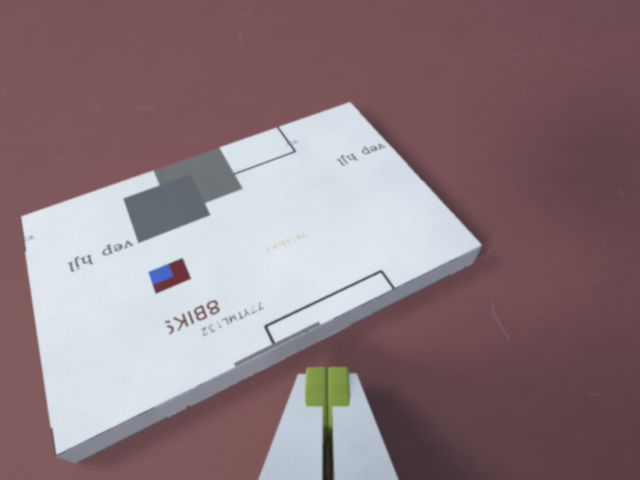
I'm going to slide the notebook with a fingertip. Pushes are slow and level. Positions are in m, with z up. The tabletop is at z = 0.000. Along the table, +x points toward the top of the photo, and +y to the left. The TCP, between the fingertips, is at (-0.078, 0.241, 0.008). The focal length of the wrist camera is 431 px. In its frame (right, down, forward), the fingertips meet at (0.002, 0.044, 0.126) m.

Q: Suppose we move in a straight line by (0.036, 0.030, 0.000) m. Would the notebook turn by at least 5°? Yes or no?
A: Yes

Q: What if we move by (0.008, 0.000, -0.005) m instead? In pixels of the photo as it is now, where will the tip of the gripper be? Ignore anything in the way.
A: (327, 369)

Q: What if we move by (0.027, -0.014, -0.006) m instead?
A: (367, 315)

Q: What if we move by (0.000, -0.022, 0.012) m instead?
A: (407, 377)

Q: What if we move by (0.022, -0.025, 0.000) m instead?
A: (404, 320)
